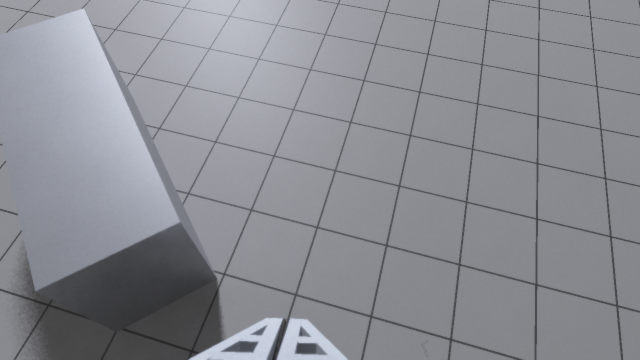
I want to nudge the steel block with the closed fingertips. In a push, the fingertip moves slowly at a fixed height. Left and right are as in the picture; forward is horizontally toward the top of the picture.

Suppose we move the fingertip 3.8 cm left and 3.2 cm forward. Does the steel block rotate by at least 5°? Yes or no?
No

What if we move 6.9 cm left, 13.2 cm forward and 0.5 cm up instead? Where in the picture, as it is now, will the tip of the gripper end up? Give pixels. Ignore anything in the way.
[141, 20]
